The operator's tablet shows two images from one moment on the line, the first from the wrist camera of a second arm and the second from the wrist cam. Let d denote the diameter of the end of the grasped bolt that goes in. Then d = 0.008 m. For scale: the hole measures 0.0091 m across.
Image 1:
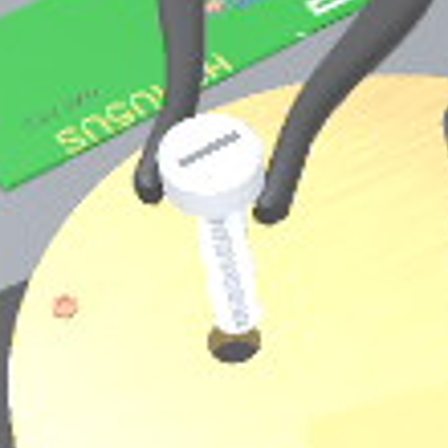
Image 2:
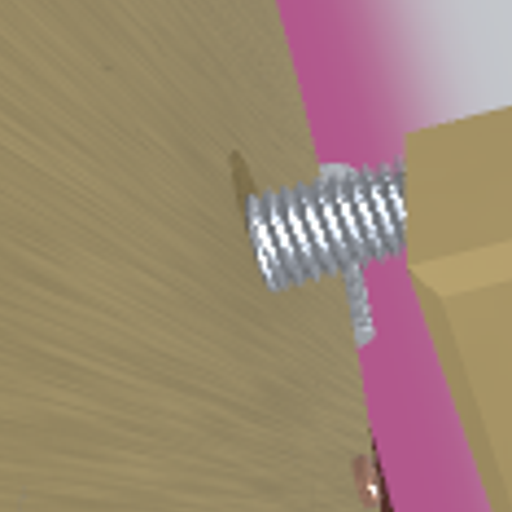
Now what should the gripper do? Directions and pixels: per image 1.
Swing the grasped bolt's tail end 2° right, pivoting on its tip. Shift the grasped bolt 0.7 mm left and 4.8 mm towards the camera. Then guide it straight in.
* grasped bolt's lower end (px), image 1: [236, 316]
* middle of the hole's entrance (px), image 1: [234, 341]
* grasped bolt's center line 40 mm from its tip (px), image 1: [209, 150]
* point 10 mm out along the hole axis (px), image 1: [230, 303]
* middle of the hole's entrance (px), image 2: [250, 205]
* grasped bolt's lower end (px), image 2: [259, 244]
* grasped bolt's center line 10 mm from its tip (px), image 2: [385, 210]
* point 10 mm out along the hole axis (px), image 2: [371, 170]
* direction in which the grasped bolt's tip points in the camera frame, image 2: [-0.97, 0.26, 0.00]
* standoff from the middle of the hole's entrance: 0.5 mm
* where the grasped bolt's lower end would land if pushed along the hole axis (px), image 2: [252, 246]
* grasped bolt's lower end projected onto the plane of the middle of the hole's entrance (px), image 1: [236, 318]
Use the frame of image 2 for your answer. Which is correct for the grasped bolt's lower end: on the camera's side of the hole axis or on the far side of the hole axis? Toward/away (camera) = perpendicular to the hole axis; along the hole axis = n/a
camera's side
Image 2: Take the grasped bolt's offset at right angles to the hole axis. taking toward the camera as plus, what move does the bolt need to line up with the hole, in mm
-3.7 mm
